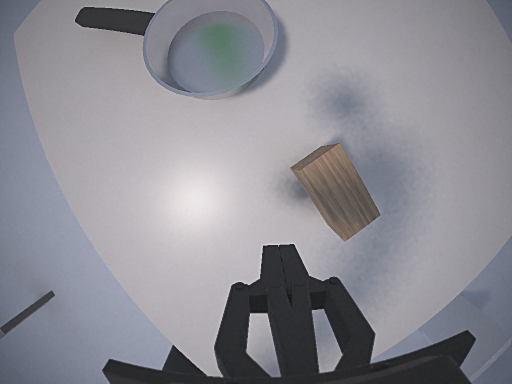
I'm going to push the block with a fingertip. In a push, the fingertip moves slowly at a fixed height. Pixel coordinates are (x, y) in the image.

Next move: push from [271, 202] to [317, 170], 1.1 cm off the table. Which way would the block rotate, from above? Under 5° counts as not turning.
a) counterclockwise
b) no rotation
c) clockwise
c
